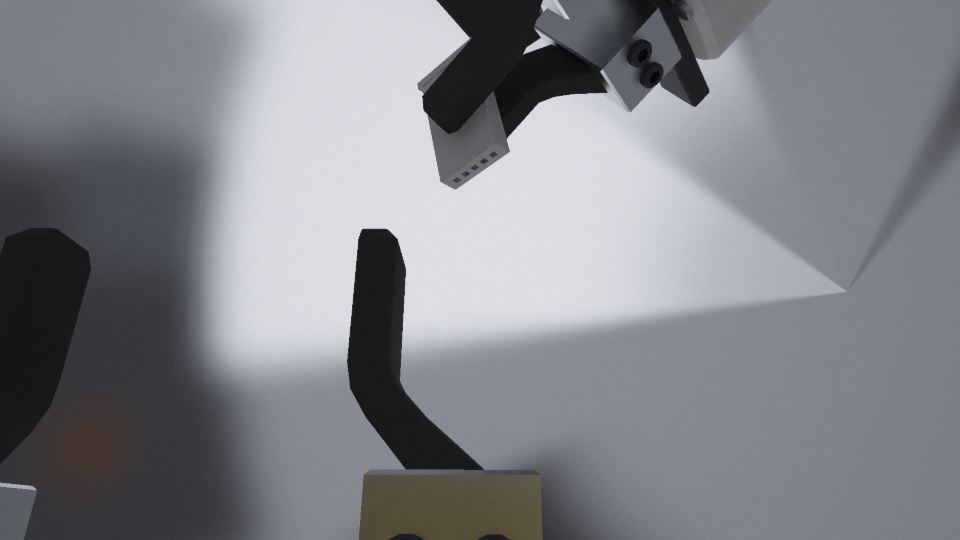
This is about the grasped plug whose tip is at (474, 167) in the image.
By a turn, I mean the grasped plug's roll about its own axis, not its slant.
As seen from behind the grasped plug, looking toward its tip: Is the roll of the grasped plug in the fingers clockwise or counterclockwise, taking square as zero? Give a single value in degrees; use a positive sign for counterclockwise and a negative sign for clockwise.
-7
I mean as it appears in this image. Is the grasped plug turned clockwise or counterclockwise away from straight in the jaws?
Counterclockwise
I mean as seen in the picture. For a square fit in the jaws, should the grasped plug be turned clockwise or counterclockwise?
Clockwise
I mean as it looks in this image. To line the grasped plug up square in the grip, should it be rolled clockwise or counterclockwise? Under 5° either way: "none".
Clockwise
